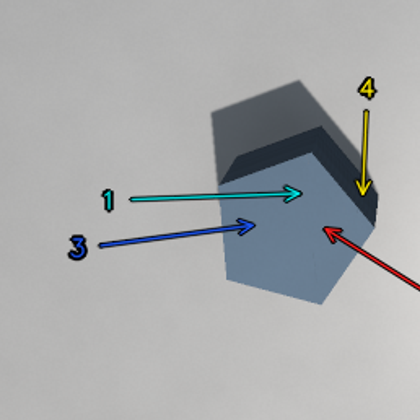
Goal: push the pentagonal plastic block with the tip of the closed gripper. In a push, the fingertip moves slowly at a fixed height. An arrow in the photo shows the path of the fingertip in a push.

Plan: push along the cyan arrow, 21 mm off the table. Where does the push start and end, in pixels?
From (131, 199) to (299, 193)

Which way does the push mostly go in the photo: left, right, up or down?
right

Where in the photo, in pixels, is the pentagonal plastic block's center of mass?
(296, 213)

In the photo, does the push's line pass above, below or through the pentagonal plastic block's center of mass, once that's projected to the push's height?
Above it

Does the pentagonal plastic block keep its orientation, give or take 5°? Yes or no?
No
